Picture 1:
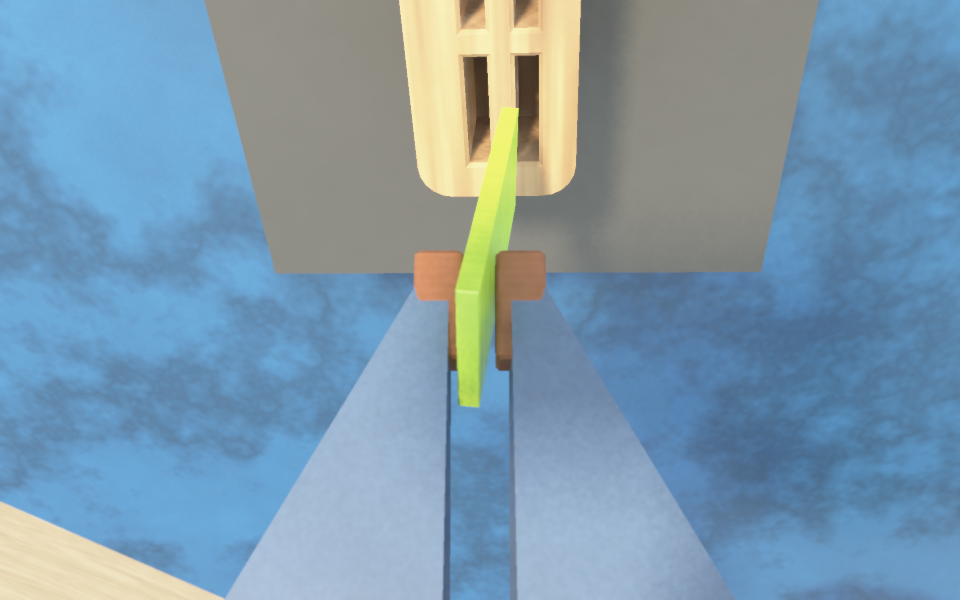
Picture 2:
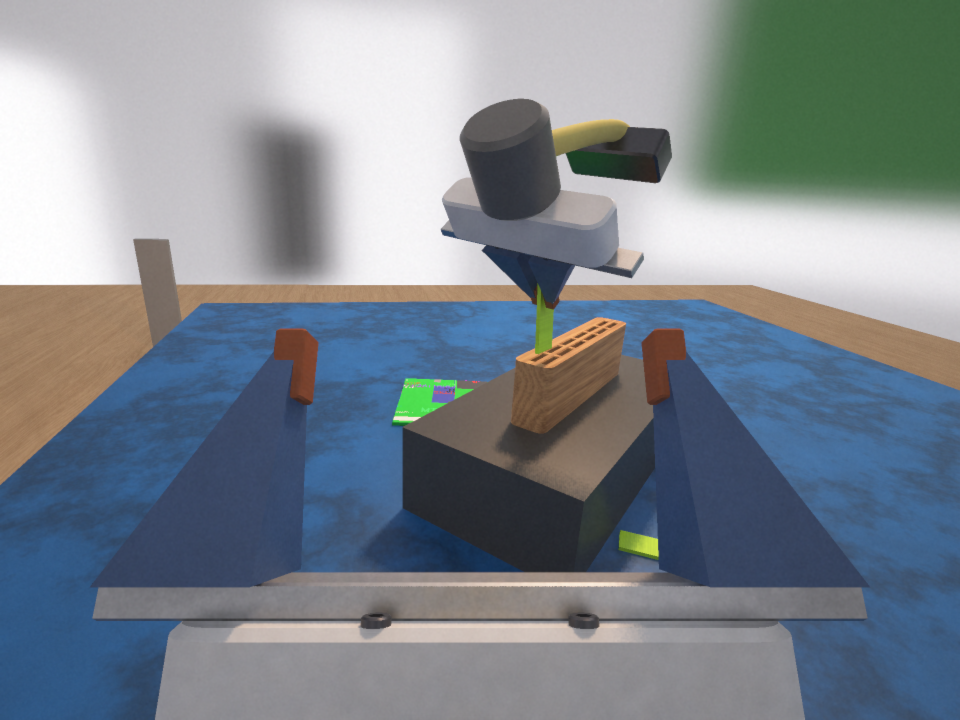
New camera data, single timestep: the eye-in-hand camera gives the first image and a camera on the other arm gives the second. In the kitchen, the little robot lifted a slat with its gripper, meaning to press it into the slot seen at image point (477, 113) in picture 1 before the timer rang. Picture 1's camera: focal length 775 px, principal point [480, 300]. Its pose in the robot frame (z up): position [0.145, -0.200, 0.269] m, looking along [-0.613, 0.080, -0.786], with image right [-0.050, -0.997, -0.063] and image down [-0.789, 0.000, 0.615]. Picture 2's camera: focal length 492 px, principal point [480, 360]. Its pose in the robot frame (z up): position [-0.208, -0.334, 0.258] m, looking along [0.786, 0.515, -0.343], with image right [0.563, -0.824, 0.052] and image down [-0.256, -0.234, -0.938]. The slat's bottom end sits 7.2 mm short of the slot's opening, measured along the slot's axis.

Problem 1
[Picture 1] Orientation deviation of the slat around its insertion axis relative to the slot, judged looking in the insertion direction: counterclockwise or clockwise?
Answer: clockwise
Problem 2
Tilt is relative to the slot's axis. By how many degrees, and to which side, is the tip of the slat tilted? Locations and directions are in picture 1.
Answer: 4° to the right
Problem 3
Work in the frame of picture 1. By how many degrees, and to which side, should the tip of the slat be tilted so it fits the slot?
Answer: 4° to the left
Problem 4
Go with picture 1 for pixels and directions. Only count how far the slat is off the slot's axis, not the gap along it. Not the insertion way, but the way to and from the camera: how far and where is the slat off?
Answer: 4 mm too far from the camera
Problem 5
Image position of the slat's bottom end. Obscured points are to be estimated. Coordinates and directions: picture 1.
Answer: [508, 158]
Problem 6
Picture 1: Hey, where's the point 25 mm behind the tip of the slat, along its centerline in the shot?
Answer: [492, 237]
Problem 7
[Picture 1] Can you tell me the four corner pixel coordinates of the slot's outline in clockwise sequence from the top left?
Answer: [462, 58], [486, 58], [491, 164], [469, 164]
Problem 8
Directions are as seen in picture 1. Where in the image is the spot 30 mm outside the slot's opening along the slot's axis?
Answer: [464, 202]
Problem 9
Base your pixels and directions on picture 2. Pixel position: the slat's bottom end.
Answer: [543, 350]
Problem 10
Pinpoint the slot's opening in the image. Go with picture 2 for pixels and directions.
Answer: [538, 357]
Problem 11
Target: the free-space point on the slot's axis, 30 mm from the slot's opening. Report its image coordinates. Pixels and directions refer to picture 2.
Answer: [542, 315]
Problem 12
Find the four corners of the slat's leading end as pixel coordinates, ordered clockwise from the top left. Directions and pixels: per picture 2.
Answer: [534, 353], [548, 347], [551, 348], [538, 354]
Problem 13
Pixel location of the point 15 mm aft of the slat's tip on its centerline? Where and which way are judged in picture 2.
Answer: [544, 329]
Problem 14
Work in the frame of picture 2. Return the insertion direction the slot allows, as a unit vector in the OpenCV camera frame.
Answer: [-0.05, 0.94, 0.34]
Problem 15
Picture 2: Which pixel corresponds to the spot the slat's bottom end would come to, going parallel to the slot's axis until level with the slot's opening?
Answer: [542, 360]
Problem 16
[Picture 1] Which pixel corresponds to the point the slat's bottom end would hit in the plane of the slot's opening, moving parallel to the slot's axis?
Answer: [510, 139]
